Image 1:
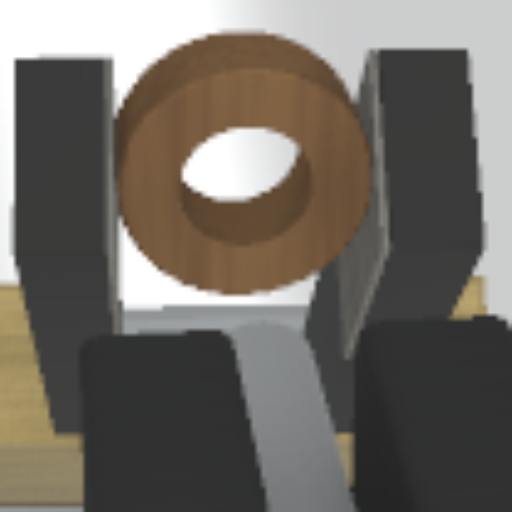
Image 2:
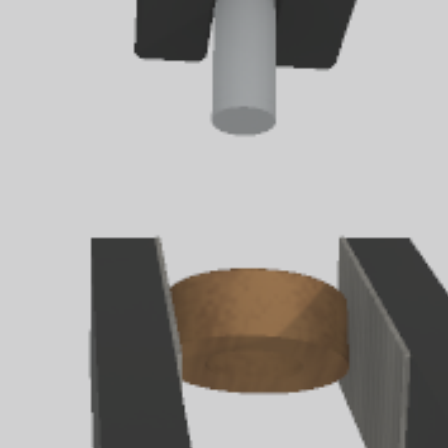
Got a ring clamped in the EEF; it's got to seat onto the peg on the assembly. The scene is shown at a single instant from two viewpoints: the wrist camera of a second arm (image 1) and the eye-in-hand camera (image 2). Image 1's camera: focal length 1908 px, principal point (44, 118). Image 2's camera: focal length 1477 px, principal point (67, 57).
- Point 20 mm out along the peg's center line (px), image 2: (242, 288)
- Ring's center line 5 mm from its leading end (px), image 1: (238, 157)
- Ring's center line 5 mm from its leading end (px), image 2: (254, 345)
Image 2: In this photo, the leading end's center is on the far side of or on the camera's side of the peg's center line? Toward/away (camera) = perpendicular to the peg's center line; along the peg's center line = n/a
Far side
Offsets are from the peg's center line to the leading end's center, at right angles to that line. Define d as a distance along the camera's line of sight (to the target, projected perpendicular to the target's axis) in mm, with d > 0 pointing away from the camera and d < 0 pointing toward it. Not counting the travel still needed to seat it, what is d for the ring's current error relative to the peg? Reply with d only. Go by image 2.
2.6
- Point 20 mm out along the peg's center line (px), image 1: (226, 219)
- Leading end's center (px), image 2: (254, 301)
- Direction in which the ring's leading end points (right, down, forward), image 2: [0.07, -0.87, 0.49]
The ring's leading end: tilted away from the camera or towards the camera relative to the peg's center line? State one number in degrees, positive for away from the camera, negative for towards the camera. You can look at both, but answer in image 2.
0
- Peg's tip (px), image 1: (260, 366)
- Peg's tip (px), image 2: (243, 121)
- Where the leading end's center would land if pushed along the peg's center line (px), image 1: (284, 334)
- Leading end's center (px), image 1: (246, 187)
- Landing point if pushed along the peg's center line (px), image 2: (255, 131)
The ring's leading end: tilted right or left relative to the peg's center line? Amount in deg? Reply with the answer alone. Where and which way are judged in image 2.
0°
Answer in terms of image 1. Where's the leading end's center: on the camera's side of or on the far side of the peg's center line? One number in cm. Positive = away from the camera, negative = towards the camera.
-0.21
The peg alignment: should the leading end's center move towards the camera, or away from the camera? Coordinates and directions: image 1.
Away
